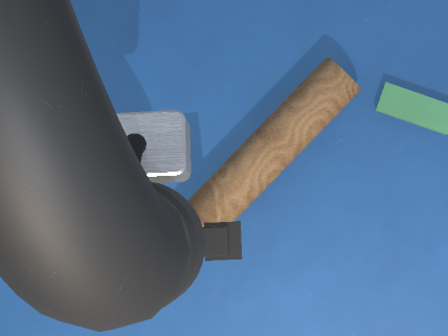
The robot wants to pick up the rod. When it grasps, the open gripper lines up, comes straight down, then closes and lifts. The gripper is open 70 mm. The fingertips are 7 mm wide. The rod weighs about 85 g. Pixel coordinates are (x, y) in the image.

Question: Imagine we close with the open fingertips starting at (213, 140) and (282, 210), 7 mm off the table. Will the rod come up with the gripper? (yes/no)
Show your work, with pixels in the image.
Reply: Way in: clear.
The fingers overlap it by 26 mm from their tips.
Width at the pads: 33 mm
Once gripped, the pads press on it head-on.
Weight: about 85 g
Center of mass: (264, 155), 18 mm horizontally from the middle of where it's gripped
The pads can hold that.
Answer: yes
